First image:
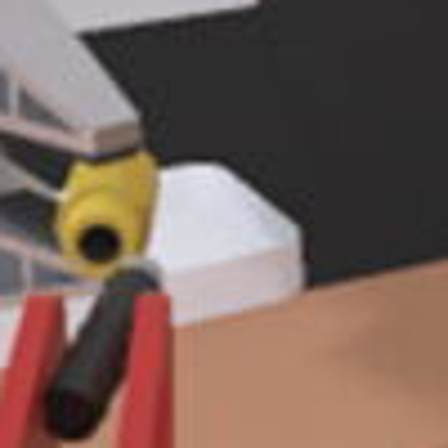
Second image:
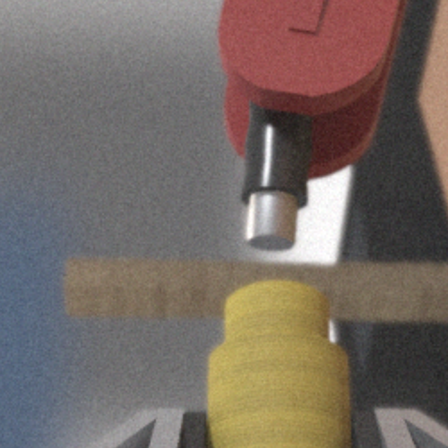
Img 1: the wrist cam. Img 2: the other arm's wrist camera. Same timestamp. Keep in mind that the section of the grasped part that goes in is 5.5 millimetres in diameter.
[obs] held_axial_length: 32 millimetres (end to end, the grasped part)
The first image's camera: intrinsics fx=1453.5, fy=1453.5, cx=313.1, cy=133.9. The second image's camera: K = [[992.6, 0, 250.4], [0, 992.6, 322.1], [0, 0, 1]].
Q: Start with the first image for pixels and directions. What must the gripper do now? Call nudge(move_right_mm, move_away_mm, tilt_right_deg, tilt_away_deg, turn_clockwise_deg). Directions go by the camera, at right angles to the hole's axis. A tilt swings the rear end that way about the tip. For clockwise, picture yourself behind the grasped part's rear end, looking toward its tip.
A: nudge(-6.4, 2.0, 10, -7, 0)
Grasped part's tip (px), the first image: (144, 273)
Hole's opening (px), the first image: (100, 245)
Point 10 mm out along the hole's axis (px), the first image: (92, 275)
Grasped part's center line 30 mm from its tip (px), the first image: (74, 403)
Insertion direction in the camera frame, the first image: [-0.04, -0.31, 0.95]
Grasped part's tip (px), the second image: (271, 243)
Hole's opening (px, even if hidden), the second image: (277, 303)
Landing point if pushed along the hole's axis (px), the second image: (272, 332)
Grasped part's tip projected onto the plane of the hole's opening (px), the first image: (150, 241)

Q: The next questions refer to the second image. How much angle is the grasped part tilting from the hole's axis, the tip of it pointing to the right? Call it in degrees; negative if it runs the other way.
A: -5

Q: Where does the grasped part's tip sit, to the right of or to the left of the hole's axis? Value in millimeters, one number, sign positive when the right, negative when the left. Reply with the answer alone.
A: -1
